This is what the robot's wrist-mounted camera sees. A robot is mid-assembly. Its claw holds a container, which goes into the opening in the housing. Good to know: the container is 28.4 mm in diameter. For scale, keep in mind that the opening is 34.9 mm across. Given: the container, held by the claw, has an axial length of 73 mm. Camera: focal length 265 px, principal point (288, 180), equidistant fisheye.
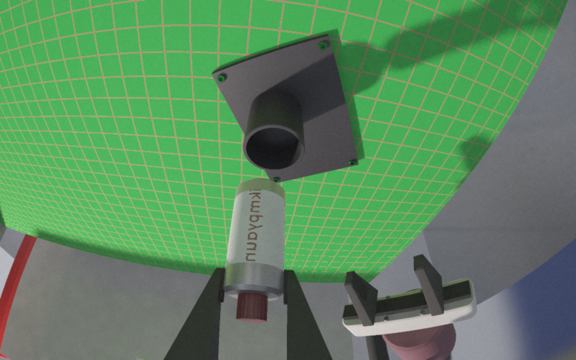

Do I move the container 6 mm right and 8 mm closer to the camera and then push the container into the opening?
Not yet. Swing the container's rear end 5° closer to the camera, pivoting on its leading end. Then make that move, and slide it straight in.
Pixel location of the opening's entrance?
(273, 150)
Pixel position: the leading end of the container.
(261, 191)
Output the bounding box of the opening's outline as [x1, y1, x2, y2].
[246, 127, 301, 169]
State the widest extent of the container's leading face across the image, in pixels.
42 px
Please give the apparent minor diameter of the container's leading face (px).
24 px
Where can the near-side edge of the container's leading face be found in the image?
(261, 178)
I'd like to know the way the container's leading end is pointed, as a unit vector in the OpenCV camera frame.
[0.01, -0.79, 0.61]
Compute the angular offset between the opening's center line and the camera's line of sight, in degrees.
41°
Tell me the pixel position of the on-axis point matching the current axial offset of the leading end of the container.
(271, 182)
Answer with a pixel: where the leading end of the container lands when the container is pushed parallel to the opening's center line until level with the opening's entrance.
(264, 158)
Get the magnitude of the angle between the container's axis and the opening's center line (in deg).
5°
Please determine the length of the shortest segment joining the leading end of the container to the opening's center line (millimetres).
10 mm
